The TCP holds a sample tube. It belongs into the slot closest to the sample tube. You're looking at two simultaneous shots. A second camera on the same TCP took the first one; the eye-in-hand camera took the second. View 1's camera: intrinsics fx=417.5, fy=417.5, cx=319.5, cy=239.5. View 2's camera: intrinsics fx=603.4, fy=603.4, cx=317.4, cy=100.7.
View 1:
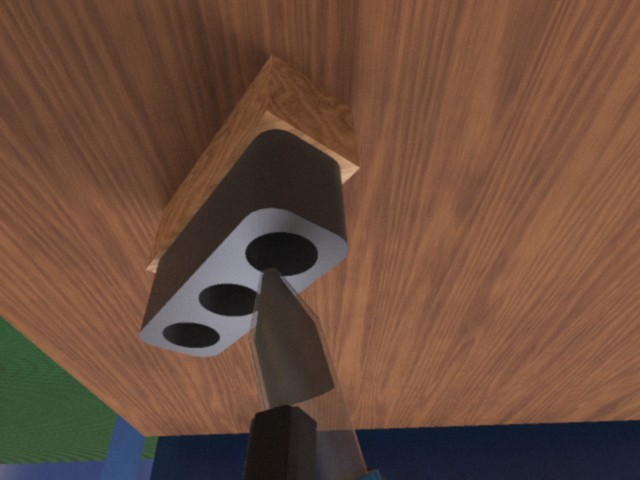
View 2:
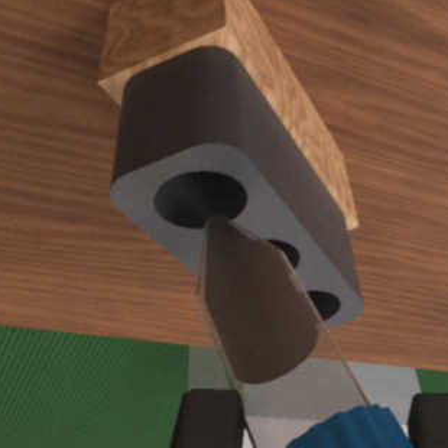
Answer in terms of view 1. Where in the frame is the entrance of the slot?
[281, 255]
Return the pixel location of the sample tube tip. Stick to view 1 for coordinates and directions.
[268, 271]
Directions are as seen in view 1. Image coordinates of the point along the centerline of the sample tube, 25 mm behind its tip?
[290, 353]
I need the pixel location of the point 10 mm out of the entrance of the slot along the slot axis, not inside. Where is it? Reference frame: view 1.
[280, 284]
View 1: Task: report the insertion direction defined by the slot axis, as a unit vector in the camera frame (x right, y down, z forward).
[-0.03, -0.77, 0.64]
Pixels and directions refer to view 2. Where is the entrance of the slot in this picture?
[201, 201]
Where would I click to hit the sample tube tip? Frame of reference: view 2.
[215, 223]
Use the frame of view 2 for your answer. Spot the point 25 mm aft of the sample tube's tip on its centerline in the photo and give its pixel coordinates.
[254, 305]
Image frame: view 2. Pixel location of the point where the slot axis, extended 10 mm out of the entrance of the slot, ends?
[201, 238]
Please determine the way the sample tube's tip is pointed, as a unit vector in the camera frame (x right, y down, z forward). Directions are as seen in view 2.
[-0.44, -0.52, 0.73]
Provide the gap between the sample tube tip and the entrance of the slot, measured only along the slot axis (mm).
1.9
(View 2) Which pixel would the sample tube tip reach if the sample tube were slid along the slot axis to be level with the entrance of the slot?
[215, 216]
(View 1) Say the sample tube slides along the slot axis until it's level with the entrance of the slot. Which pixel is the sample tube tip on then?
[269, 266]
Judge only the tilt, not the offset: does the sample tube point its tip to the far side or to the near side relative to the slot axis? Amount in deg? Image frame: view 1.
10 degrees to the near side
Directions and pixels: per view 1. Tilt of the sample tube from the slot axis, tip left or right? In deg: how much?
16 degrees left
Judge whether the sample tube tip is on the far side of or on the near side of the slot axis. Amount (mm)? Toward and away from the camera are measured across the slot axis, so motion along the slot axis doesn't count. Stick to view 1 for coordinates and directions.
5.7 mm to the far side
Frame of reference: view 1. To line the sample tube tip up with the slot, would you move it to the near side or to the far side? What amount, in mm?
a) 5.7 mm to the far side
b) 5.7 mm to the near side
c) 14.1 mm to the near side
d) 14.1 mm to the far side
b
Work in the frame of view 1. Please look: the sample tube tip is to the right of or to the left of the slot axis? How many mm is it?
3.6 mm left
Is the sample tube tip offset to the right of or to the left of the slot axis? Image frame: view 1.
left
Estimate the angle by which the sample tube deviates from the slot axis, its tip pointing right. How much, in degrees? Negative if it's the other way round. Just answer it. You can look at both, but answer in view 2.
-17
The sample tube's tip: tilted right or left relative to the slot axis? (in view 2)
left
